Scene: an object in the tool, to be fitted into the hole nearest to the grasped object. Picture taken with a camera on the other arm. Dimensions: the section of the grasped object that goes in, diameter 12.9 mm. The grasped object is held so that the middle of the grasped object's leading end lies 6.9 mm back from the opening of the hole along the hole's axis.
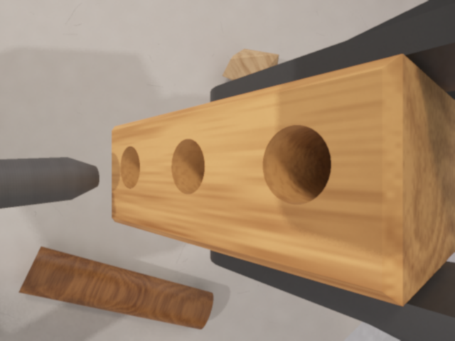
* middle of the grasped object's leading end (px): (95, 176)
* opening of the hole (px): (129, 167)
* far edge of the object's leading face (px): (91, 176)
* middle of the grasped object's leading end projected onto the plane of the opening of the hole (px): (116, 176)

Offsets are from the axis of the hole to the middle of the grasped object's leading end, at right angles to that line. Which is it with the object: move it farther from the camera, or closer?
Move it closer to the camera, 9.3 mm.

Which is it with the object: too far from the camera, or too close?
Too far from the camera, 9.3 mm.

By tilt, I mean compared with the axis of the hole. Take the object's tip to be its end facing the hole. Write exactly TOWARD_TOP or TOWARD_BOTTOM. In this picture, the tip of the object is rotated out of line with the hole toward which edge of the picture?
TOWARD_TOP
